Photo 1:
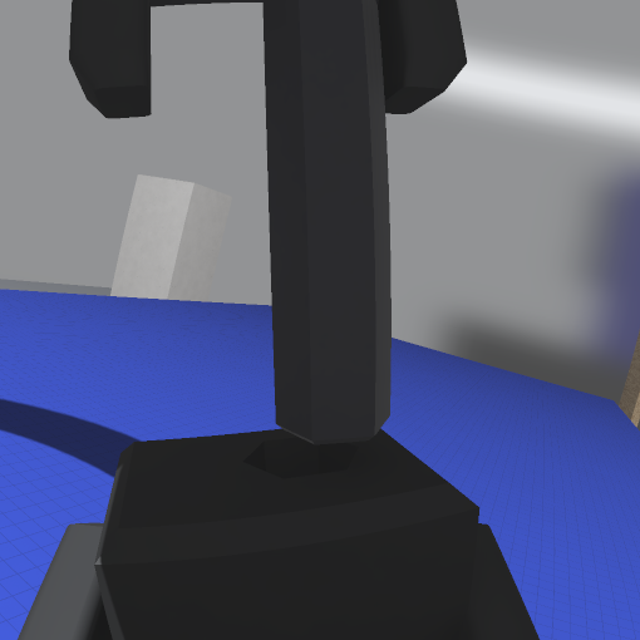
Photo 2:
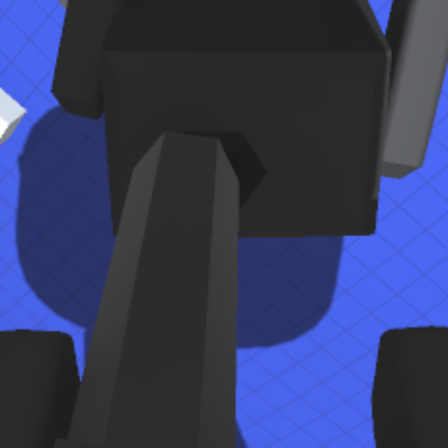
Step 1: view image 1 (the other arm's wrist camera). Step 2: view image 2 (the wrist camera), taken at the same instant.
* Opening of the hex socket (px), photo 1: (302, 454)
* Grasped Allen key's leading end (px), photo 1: (334, 426)
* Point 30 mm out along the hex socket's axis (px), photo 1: (283, 80)
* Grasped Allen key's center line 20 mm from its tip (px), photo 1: (328, 165)
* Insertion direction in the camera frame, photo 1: [0.05, 1.00, 0.06]
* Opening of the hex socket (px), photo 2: (213, 171)
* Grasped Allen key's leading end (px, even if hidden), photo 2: (186, 171)
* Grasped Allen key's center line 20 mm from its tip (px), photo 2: (167, 317)
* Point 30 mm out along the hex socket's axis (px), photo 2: (204, 423)
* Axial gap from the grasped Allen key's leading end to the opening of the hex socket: 3 mm
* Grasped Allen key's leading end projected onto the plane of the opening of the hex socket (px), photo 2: (188, 156)
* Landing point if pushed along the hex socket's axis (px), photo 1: (334, 457)
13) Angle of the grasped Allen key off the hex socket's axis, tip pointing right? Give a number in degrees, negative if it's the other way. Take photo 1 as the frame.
-1
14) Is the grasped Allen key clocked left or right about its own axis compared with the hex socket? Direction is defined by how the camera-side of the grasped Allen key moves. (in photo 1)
Left
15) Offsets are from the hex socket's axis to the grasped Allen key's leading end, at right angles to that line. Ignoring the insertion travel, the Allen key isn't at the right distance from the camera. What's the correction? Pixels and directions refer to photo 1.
Move it farther from the camera.
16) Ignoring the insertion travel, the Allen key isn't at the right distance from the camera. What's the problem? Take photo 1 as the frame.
It's too close to the camera.
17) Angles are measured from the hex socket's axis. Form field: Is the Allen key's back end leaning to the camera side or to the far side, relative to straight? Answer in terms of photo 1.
The back end leans 2° to the camera side.
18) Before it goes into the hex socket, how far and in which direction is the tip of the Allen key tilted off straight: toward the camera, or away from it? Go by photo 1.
2° away from the camera
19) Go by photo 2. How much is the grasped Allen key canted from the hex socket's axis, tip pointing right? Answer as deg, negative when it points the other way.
1
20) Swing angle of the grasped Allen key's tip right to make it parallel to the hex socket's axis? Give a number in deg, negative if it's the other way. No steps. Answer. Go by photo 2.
-1
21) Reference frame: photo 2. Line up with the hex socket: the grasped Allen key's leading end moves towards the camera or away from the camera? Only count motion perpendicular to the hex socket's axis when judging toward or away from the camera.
Away
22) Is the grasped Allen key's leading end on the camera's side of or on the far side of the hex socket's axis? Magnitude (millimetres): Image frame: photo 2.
1 mm to the camera's side
